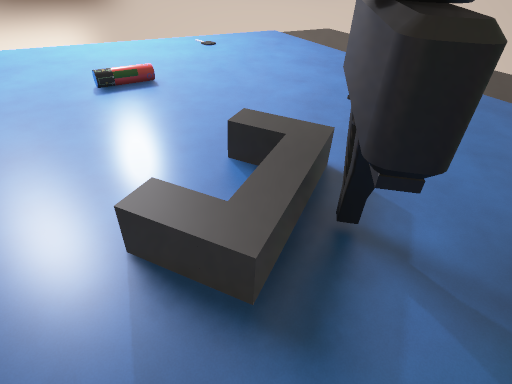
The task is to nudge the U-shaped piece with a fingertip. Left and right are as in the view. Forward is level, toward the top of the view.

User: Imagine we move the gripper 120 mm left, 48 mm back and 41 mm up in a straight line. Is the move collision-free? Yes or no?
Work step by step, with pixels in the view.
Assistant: Path of the gripper's tip: [347, 217] to [109, 210]
Height above the table: 7 mm to 48 mm
After 33 mm, a finger hits the U-shaped piece at [298, 186].
Answer: No
